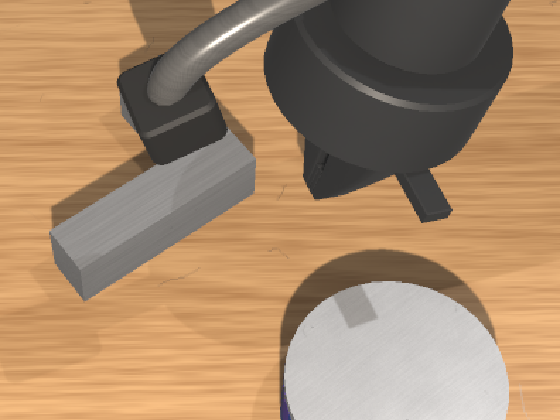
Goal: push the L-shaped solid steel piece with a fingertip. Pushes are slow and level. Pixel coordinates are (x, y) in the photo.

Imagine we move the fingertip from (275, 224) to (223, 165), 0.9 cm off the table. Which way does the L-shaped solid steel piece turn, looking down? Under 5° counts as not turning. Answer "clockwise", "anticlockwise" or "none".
anticlockwise
